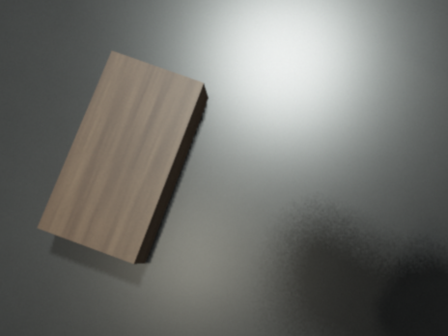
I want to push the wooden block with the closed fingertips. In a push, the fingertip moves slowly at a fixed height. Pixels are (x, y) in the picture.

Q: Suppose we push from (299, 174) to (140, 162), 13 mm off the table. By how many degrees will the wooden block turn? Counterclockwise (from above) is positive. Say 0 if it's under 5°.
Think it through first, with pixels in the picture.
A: In the picture, it goes mostly left.
The center of mass is at (128, 158).
The push's line passes through the center of mass.
Pushing left, through the center of mass, slides it with almost no turn.
Answer: 0
